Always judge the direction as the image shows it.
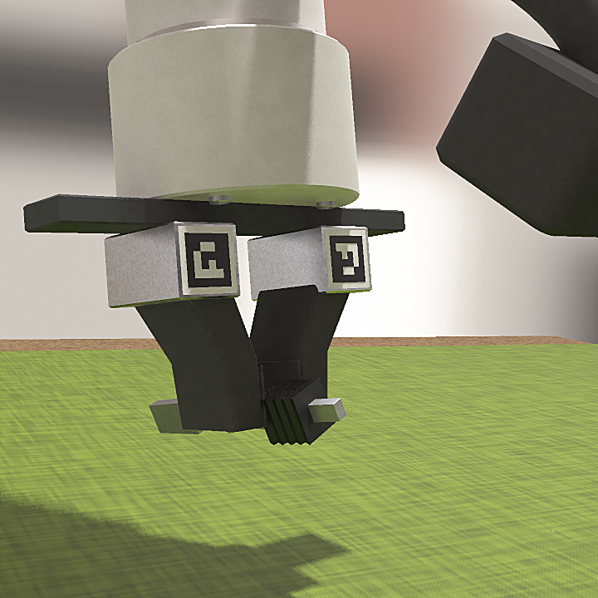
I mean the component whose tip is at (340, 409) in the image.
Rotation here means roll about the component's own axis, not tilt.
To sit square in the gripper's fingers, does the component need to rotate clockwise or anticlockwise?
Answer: clockwise
